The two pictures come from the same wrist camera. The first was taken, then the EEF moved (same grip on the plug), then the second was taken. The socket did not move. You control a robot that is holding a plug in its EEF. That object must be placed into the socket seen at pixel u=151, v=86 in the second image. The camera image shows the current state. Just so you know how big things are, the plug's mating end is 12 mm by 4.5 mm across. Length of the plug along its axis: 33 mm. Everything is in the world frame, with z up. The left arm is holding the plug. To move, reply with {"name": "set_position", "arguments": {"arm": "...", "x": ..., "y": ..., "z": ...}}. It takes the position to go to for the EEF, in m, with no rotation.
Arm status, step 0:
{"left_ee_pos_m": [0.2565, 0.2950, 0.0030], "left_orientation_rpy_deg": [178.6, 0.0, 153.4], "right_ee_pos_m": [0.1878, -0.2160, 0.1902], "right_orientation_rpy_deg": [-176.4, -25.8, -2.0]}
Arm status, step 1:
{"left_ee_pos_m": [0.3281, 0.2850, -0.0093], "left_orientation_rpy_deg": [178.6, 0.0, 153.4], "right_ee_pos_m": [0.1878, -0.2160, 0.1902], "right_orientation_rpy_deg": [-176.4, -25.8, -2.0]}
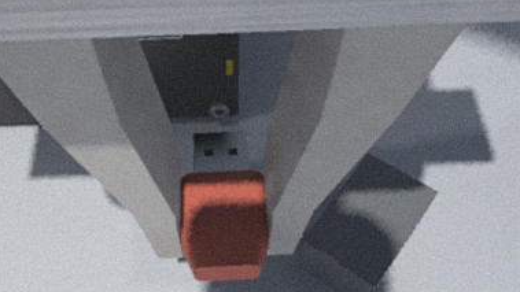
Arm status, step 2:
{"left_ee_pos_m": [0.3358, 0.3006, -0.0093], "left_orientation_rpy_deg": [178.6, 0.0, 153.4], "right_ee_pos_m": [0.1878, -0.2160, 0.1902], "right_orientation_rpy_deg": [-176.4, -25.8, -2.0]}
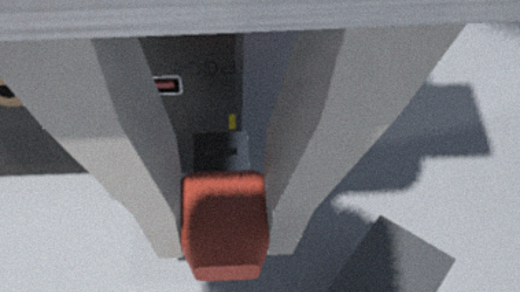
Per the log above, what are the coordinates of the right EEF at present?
[0.1878, -0.2160, 0.1902]

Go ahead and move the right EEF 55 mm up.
{"name": "set_position", "arguments": {"arm": "right", "x": 0.1878, "y": -0.2160, "z": 0.2452}}
